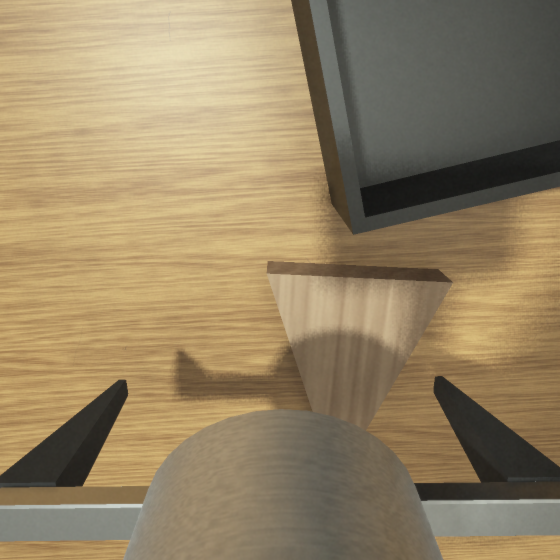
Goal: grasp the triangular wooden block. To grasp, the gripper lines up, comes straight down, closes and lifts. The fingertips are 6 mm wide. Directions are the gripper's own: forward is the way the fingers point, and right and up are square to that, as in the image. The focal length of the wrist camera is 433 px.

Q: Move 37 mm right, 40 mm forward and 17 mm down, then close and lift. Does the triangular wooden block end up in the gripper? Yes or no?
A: Yes

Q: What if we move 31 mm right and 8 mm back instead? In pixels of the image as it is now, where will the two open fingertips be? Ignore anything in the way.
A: (214, 399) and (537, 395)
